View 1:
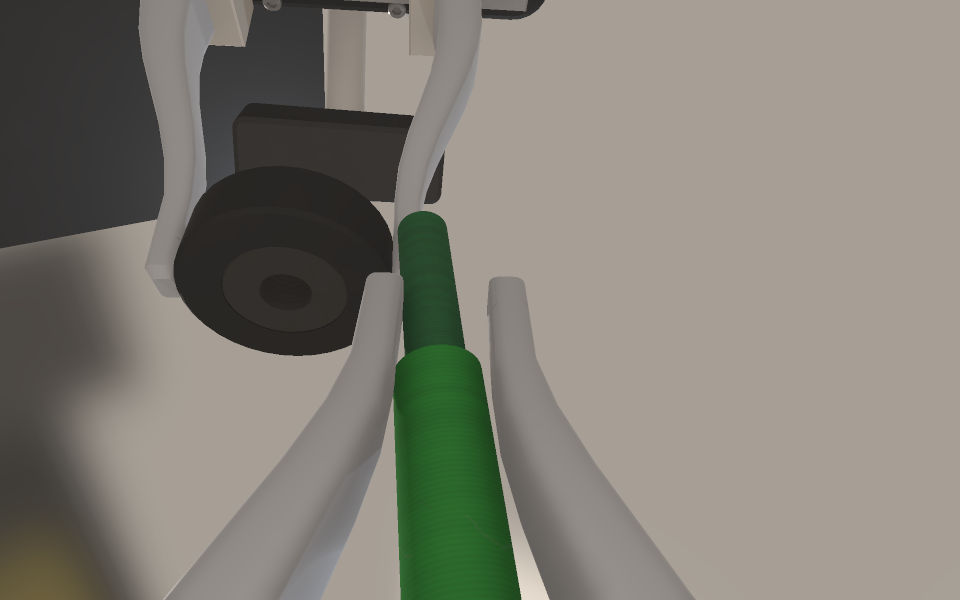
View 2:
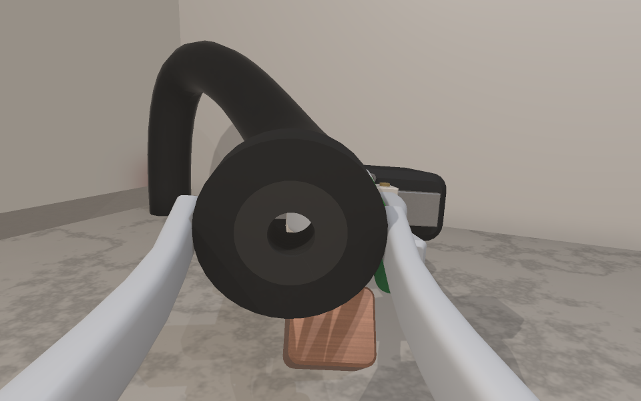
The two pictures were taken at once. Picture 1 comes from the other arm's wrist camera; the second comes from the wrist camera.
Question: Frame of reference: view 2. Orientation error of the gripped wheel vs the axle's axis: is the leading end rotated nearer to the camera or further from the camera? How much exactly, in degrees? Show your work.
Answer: If it were straight, the gripped wheel would be seen about 18° from end-on
It's seen about 21° from end-on
Its back end leans 21 - 18 = 3° further from the camera, so its leading end points nearer to the camera
So: 3° nearer
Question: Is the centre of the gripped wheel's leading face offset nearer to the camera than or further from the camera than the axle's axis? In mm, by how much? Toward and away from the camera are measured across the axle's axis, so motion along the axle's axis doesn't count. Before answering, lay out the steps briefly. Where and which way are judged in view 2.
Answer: Leading end at (292, 213), axle at (392, 277)
Gap along the axis ≈ 1.7 mm
Pushed straight on, it lands at (292, 211)
Its miss has a component of 76.9 px nearer to the camera
Scale that way ≈ 4.14 px/mm
Offset = 76.9 / 4.14 = 18.6 mm
So: 18.6 mm nearer
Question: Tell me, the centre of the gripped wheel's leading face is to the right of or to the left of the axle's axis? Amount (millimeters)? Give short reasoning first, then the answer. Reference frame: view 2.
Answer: Leading end at (292, 213), axle at (392, 277)
Gap along the axis ≈ 1.7 mm
Pushed straight on, it lands at (292, 211)
Its miss has a component of 91.7 px to the left
Scale that way ≈ 4.42 px/mm
Offset = 91.7 / 4.42 = 20.7 mm
So: 20.7 mm left
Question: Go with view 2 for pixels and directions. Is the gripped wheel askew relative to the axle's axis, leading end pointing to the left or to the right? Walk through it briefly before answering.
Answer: Leading end at (292, 213)
10 mm back along its center line: (291, 231)
If it were straight, that would be at (288, 228)
The difference has a component of 2.4 px to the right
At about 5.11 px/mm, that's 2.4 / 5.11 = 0.5 mm
Its back end leans asin(0.5 / 10) = 3° that way, so its leading end points to the left
So: Left
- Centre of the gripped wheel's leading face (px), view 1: (285, 292)
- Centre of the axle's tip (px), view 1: (422, 231)
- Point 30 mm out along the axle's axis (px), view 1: (413, 141)
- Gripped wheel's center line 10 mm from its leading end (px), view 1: (293, 254)
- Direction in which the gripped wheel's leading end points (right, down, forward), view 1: [0.07, 0.72, -0.69]
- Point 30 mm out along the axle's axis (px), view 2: (421, 358)
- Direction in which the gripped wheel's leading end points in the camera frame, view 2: [-0.06, -0.32, 0.95]
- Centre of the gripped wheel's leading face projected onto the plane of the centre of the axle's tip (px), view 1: (284, 299)
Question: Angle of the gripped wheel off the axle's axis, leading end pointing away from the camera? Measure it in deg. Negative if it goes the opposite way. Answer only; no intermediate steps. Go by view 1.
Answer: 4
